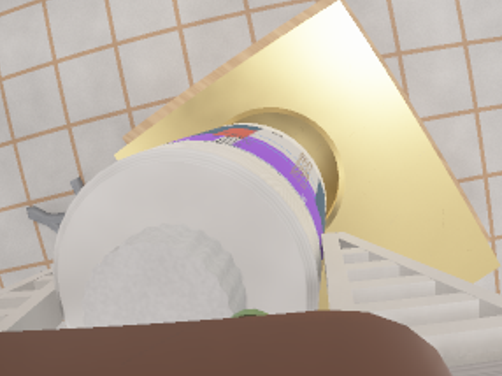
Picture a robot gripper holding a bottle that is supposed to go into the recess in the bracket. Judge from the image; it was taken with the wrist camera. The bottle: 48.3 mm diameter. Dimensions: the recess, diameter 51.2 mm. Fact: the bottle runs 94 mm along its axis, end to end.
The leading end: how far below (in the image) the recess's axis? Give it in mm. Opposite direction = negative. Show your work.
Leading end at [246, 202], recess at [270, 182]
Gap along the axis ≈ 38.9 mm
Pushed straight in, it lands at [256, 180]
Its miss has a component of 1.9 px up in the image
Scale that way ≈ 2.67 px/mm
Offset = 1.9 / 2.67 = 0.7 mm
Answer: -0.7
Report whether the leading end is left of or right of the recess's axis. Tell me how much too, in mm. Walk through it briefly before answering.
Leading end at [246, 202], recess at [270, 182]
Gap along the axis ≈ 38.9 mm
Pushed straight in, it lands at [256, 180]
Its miss has a component of 13.7 px left
Scale that way ≈ 2.71 px/mm
Offset = 13.7 / 2.71 = 5.1 mm
Answer: Left, 5.1 mm
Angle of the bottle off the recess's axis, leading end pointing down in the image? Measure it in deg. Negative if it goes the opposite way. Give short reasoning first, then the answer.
Leading end at [246, 202]
50 mm back along its center line: [213, 244]
If it were straight, that would be at [226, 250]
The difference has a component of 5.6 px up in the image
At about 4.36 px/mm, that's 5.6 / 4.36 = 1.3 mm
Its rear end leans asin(1.3 / 50) = 1° that way, so its leading end points down in the image
Answer: 1
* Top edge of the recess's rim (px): [269, 112]
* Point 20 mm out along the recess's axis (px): [267, 192]
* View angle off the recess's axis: 11°
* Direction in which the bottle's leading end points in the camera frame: [0.04, -0.22, 0.97]
